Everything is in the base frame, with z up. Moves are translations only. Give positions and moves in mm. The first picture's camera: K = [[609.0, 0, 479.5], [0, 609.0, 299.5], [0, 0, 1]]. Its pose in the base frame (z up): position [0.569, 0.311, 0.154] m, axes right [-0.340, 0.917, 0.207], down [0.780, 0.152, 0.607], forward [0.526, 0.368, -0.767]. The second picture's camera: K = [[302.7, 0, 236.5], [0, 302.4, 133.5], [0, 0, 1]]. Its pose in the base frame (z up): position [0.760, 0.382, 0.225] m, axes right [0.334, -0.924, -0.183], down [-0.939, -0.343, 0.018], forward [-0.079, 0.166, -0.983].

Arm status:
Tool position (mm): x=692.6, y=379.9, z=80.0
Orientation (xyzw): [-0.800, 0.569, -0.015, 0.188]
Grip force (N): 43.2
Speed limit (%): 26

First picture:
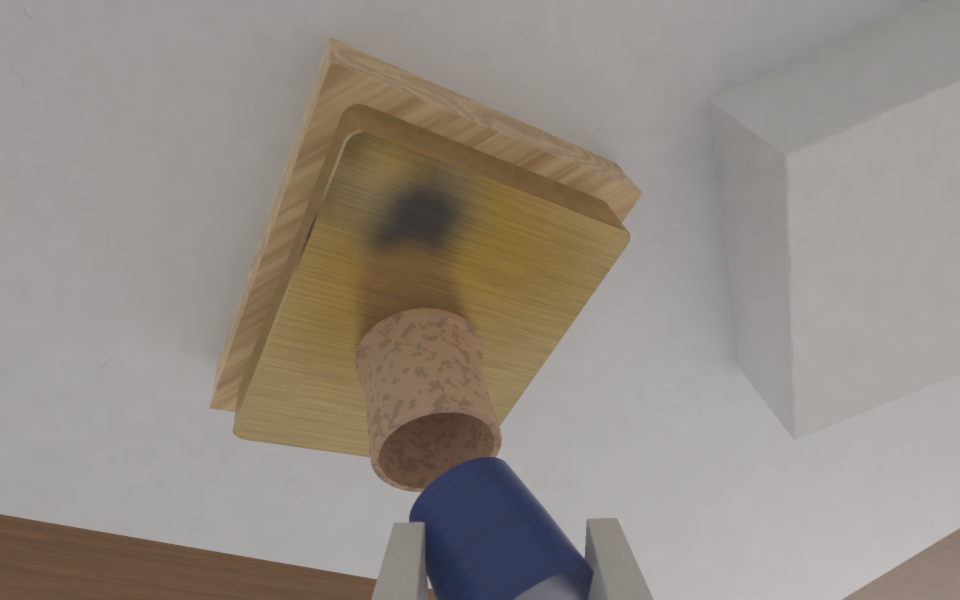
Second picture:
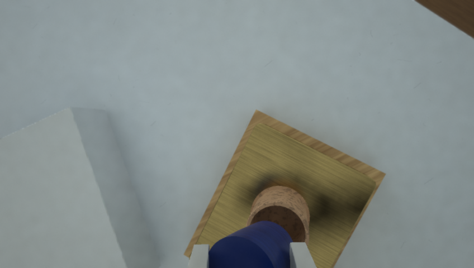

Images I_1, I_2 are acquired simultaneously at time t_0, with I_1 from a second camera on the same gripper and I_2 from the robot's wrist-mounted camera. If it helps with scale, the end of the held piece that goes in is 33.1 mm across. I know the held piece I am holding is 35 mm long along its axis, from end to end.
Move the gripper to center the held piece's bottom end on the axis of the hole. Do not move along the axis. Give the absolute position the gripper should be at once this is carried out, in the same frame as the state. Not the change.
x=696.1, y=377.2, z=80.0
